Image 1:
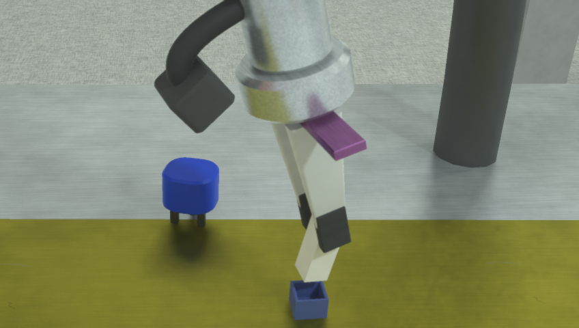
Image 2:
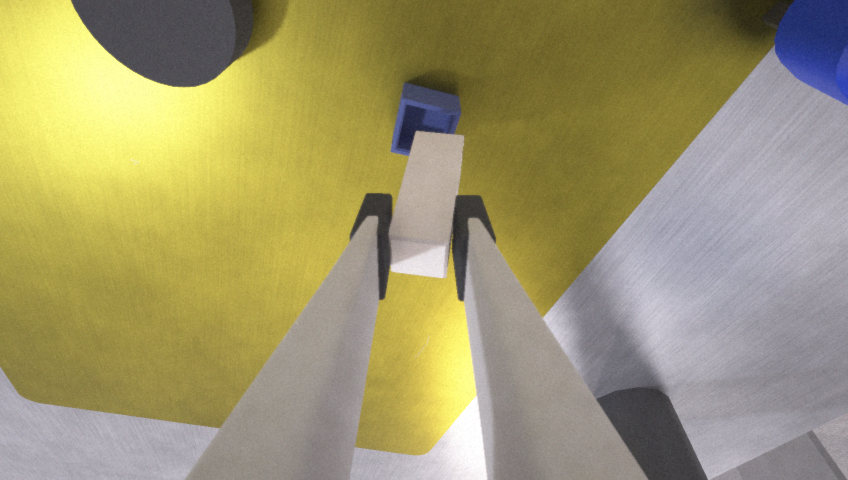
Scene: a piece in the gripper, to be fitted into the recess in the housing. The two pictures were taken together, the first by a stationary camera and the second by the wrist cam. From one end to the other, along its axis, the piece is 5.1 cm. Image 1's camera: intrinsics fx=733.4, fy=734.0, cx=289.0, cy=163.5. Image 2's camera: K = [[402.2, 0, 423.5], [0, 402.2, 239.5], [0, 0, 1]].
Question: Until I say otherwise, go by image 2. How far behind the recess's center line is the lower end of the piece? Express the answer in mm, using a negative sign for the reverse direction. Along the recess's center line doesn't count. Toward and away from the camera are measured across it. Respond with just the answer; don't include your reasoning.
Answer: 3

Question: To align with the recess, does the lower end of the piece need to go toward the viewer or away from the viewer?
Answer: Toward

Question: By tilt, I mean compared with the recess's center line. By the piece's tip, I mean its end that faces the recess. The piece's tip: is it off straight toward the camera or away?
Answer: Toward, by 8°.

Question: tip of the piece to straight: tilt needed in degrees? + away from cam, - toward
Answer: +8°

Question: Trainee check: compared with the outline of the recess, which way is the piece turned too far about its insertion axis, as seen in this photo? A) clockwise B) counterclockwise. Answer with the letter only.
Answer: B

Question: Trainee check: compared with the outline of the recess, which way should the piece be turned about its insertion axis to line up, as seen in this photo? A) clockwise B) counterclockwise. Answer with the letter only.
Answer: A

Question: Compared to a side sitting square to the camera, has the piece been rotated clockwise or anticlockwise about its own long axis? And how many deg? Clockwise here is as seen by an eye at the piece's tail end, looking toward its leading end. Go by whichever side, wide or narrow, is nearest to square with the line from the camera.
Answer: Anticlockwise, 7°
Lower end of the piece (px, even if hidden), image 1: [310, 273]
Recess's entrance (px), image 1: [309, 290]
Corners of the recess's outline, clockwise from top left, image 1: [293, 282], [319, 281], [325, 297], [298, 299]
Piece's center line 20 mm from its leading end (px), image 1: [318, 251]
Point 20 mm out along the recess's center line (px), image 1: [311, 266]
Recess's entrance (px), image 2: [424, 133]
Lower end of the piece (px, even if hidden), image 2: [439, 151]
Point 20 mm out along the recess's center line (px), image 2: [424, 159]
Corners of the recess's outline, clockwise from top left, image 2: [406, 105], [454, 116], [441, 158], [396, 148]
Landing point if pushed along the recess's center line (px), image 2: [438, 139]
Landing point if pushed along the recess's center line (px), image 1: [309, 284]

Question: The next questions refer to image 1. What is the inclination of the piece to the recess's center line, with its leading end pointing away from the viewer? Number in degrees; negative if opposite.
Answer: 3
